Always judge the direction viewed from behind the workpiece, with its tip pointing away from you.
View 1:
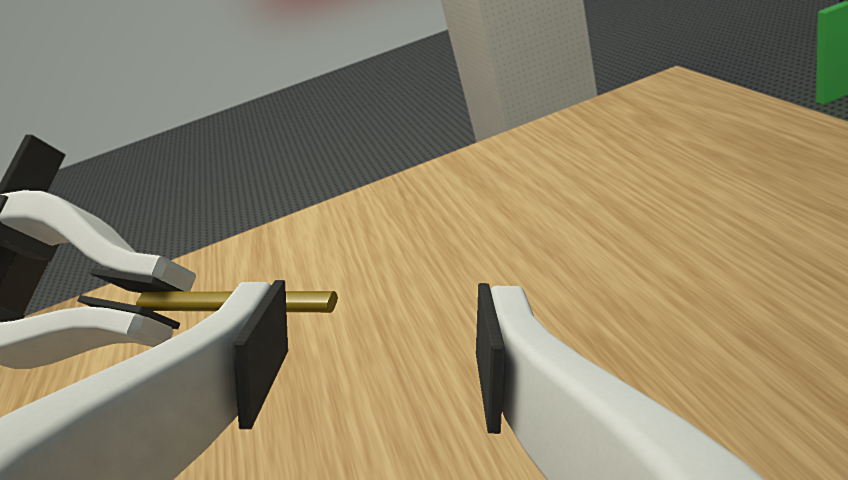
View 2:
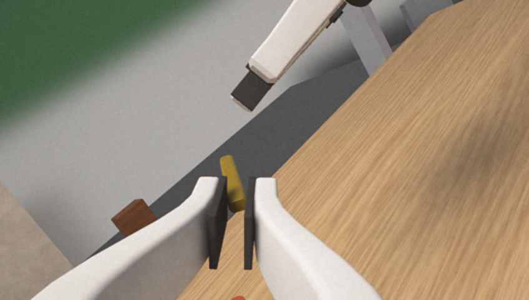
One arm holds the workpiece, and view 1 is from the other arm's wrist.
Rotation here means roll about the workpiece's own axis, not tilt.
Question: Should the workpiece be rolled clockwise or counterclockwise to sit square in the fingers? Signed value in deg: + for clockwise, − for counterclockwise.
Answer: 18
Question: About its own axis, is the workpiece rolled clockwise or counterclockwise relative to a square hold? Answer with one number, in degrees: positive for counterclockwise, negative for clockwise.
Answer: 18
